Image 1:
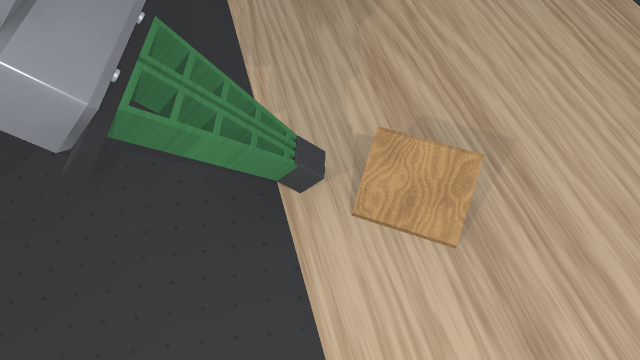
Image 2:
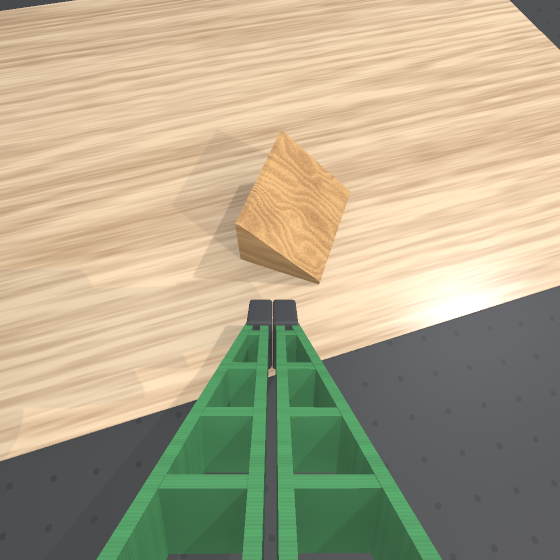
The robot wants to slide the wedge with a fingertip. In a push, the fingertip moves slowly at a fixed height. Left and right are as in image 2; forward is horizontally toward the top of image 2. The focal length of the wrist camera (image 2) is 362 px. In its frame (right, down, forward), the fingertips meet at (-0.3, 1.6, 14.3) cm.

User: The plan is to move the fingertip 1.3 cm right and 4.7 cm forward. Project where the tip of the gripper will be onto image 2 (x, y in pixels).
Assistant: (303, 222)

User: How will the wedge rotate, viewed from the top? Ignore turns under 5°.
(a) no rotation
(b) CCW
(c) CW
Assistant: b

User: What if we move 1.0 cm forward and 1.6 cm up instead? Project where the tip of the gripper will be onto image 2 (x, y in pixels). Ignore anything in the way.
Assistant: (273, 281)

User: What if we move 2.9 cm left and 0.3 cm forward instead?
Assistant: (199, 314)

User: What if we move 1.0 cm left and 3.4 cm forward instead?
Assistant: (249, 247)
